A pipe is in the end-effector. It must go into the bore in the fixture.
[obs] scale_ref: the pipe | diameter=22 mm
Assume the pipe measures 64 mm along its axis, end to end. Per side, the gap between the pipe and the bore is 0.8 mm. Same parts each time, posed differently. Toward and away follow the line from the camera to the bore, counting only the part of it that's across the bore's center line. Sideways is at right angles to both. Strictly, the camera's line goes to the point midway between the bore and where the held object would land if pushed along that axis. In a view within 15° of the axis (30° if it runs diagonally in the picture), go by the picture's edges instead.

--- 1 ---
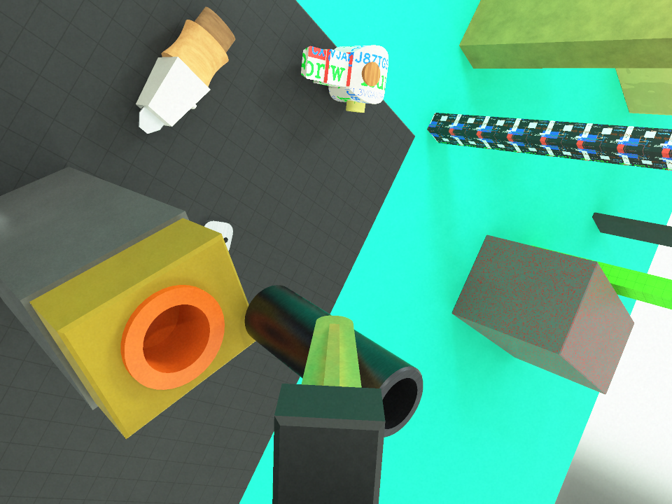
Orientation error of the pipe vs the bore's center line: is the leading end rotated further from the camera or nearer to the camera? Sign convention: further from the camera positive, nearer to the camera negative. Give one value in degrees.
0

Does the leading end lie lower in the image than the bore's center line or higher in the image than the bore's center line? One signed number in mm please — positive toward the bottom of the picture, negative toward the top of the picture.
-23.8
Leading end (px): (271, 313)
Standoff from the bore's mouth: 4.7 mm

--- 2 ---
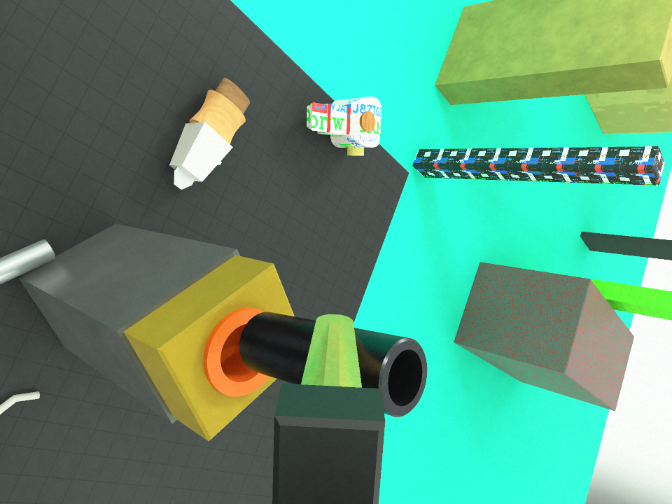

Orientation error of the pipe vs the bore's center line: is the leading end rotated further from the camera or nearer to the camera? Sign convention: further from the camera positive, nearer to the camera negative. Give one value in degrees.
+3

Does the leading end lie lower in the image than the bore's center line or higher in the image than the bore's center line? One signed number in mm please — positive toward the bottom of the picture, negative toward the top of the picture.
-6.3
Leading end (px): (264, 341)
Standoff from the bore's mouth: 17.2 mm

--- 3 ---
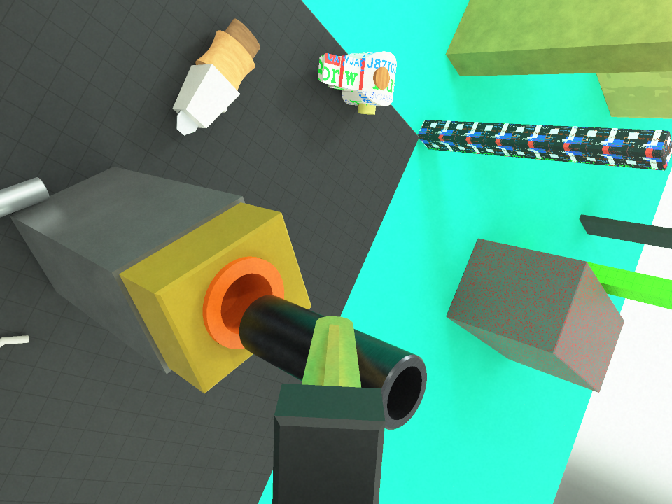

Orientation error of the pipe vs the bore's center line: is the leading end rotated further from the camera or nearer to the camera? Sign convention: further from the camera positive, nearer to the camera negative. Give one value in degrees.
0

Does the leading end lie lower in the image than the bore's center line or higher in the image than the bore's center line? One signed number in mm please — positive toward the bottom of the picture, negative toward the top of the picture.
+4.0
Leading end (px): (264, 324)
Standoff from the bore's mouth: 10.7 mm

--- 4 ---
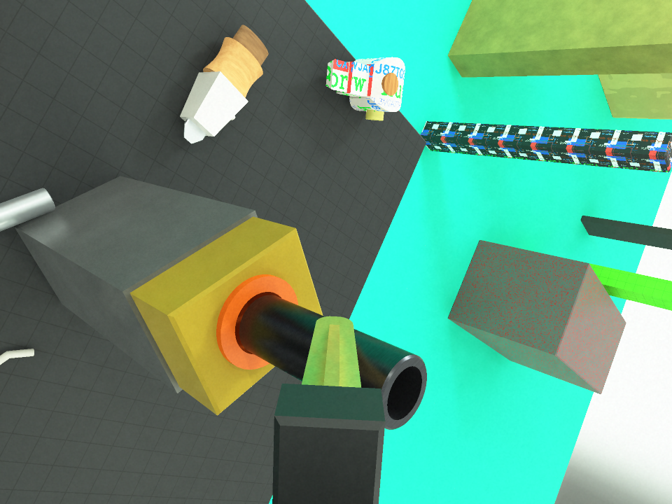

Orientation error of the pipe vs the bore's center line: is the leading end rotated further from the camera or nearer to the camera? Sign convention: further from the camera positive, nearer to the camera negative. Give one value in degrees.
0

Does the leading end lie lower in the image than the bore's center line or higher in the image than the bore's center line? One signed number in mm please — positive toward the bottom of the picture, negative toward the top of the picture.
0.0
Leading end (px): (264, 324)
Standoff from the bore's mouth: 1.3 mm

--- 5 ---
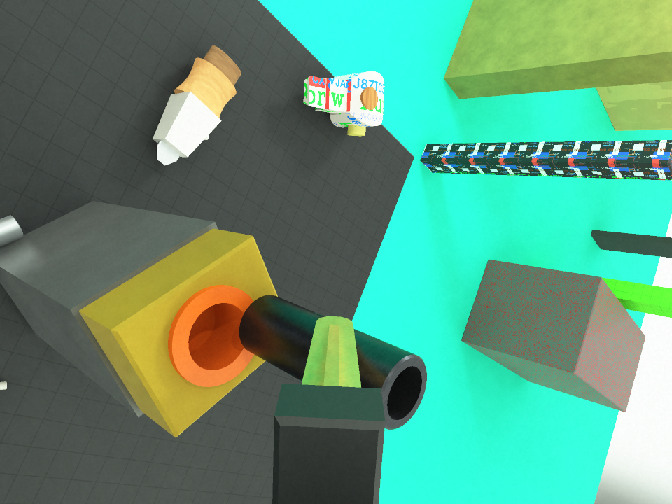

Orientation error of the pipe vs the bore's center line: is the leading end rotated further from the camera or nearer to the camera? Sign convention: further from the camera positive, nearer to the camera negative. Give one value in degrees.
-3

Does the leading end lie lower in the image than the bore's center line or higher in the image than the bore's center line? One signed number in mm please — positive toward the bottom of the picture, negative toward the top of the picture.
-9.9
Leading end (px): (264, 324)
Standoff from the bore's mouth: 3.1 mm

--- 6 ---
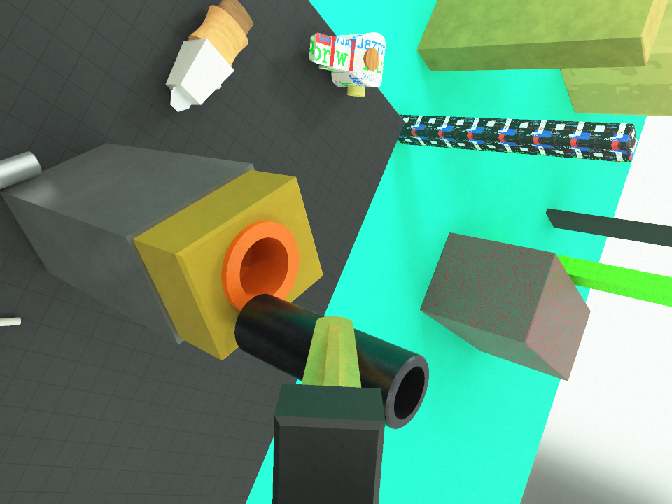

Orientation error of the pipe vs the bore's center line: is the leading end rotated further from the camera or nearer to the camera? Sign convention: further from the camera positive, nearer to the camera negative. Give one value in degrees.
-2

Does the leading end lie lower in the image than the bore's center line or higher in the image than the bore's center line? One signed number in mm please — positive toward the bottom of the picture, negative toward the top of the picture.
+19.2
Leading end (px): (258, 323)
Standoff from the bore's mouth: 6.6 mm

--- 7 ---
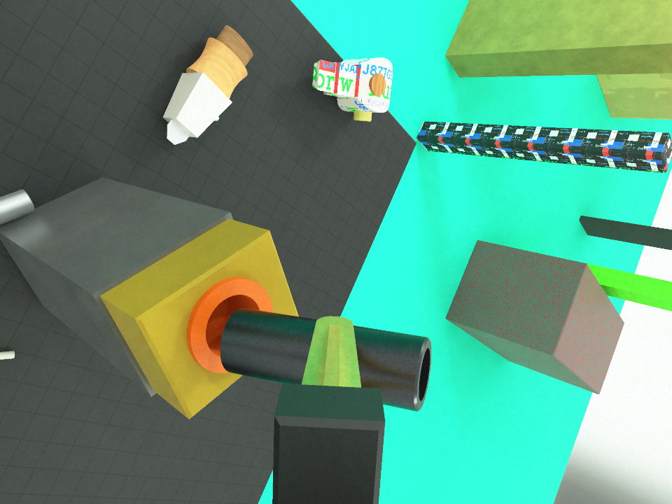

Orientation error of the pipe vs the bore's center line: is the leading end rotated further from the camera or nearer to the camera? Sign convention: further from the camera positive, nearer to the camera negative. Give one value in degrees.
-18

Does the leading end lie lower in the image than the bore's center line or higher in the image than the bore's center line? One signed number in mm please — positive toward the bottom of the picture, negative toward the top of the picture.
+3.5
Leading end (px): (238, 340)
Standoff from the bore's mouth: 10.5 mm

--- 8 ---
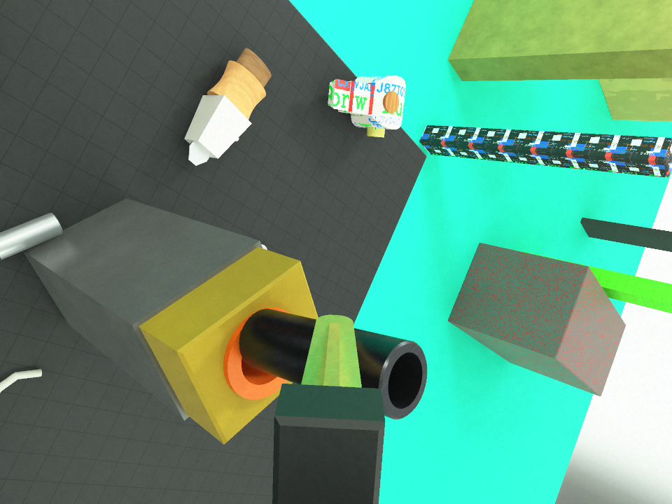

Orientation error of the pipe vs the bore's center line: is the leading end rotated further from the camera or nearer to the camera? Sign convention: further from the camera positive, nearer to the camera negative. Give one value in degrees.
+5

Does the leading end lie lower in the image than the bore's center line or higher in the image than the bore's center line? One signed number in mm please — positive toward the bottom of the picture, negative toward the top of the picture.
-4.5
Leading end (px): (264, 338)
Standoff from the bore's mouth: 1.7 mm
